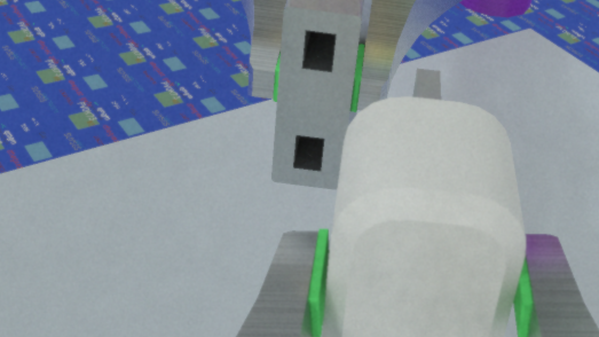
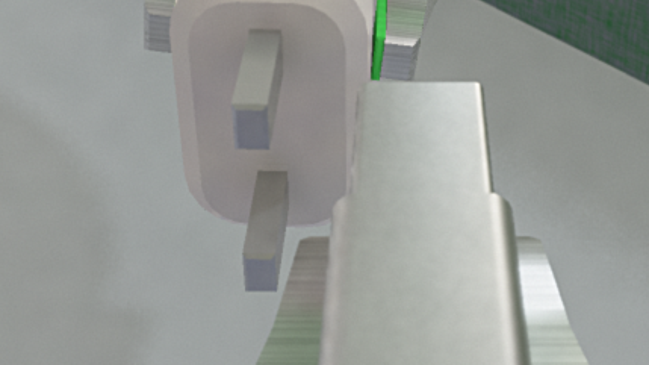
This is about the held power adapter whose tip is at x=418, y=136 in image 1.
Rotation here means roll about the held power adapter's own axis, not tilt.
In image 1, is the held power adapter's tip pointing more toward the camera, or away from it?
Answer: away

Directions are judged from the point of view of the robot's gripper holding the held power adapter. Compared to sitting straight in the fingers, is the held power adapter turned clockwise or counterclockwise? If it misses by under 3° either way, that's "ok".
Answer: clockwise
